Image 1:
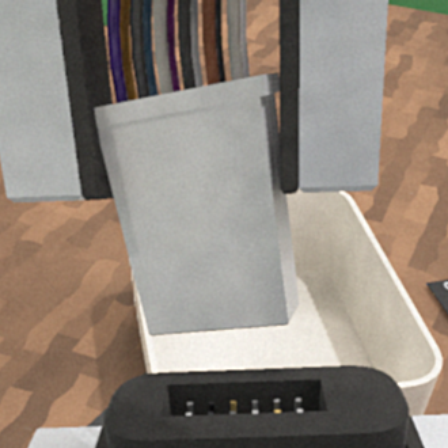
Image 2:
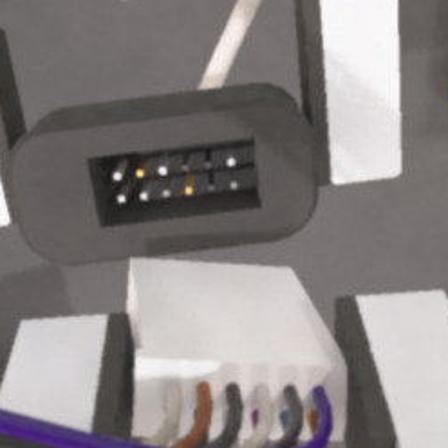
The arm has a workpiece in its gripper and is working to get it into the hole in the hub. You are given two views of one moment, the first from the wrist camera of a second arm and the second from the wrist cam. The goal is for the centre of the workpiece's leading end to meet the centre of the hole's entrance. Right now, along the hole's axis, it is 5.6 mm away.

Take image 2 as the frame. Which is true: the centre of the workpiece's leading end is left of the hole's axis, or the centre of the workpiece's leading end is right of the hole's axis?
right
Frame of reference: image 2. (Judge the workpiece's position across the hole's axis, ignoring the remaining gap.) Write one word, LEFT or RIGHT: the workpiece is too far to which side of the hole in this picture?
RIGHT
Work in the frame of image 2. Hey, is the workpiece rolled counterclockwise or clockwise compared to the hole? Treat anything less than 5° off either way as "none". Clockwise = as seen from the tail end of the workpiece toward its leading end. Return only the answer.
clockwise
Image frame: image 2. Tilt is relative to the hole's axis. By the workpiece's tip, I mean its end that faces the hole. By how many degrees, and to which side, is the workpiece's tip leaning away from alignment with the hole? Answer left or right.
8 degrees, left
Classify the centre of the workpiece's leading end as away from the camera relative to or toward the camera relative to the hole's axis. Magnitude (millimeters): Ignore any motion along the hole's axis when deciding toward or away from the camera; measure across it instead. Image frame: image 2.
away, 13 mm
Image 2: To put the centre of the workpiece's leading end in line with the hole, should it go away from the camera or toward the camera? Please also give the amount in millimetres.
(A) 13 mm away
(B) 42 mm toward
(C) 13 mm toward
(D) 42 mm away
C
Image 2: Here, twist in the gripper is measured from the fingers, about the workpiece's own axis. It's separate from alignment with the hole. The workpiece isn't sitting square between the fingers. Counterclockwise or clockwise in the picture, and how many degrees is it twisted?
Clockwise, 11°
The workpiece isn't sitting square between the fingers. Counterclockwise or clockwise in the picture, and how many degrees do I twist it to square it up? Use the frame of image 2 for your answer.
Counterclockwise, 11°
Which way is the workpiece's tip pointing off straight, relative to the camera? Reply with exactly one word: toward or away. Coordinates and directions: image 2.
toward
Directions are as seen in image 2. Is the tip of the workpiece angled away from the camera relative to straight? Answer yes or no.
no
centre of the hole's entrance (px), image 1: (243, 397)
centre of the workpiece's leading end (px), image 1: (224, 321)
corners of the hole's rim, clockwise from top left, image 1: (167, 384), (320, 379), (327, 411), (160, 416)
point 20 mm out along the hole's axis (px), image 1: (236, 243)
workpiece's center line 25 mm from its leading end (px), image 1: (189, 128)
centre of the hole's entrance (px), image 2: (175, 183)
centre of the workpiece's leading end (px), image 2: (208, 292)
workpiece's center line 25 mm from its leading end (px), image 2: (238, 383)
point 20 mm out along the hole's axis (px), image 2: (168, 226)
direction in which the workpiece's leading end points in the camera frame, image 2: [-0.15, -0.51, 0.85]
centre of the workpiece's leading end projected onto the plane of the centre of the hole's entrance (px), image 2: (208, 278)
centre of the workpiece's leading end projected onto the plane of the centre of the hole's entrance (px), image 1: (226, 356)
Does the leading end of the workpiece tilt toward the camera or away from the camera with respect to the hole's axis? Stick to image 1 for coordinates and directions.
toward
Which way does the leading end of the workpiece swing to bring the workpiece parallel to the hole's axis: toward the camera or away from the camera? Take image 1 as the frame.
away
